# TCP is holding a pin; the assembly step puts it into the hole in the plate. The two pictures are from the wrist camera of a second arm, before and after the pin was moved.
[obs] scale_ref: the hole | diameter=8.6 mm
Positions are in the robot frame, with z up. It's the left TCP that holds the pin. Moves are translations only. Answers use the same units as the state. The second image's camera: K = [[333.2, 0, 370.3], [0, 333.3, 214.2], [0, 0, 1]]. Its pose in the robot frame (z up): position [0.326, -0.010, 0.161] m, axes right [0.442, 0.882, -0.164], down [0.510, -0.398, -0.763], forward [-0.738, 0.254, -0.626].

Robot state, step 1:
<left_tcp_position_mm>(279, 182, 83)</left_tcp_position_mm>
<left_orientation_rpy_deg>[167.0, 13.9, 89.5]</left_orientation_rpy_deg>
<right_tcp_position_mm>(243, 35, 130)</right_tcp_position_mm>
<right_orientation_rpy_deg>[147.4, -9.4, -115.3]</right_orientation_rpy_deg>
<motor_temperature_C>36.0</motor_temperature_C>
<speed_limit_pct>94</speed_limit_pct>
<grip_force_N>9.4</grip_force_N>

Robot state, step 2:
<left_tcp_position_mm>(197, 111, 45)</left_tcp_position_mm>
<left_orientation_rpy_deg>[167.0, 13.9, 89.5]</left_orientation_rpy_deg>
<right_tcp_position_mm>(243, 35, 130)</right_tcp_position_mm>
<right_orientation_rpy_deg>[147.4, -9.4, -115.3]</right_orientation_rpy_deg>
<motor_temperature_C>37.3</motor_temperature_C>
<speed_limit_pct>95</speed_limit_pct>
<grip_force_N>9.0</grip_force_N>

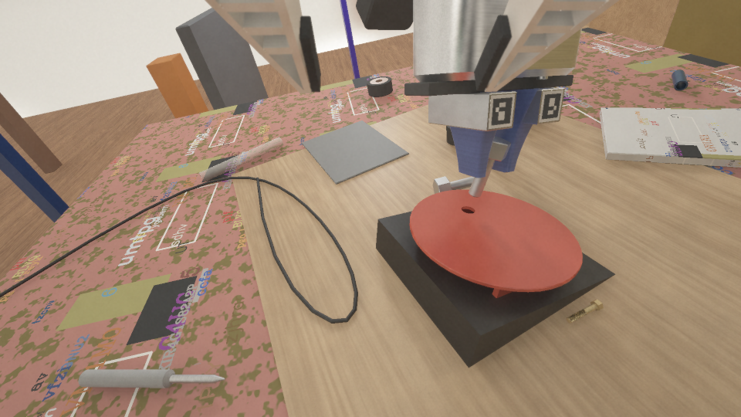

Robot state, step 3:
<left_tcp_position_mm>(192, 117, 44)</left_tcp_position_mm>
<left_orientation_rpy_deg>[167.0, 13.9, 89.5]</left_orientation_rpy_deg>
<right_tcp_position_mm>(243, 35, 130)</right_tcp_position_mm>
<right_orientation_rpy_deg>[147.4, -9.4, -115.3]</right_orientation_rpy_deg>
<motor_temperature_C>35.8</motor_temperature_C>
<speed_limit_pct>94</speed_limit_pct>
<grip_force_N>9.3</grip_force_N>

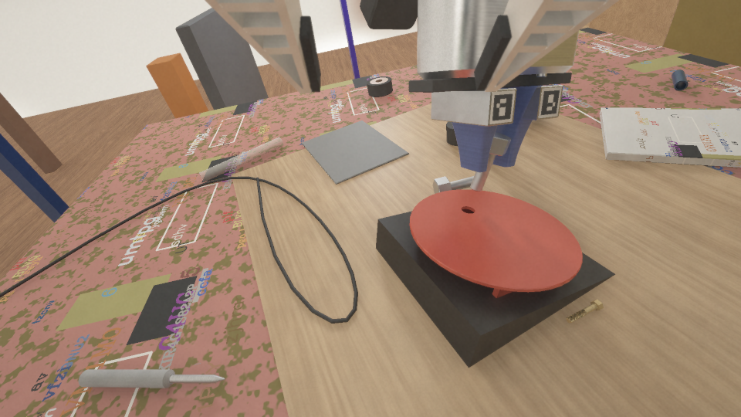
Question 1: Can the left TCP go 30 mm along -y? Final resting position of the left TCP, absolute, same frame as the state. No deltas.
(192, 87, 44)
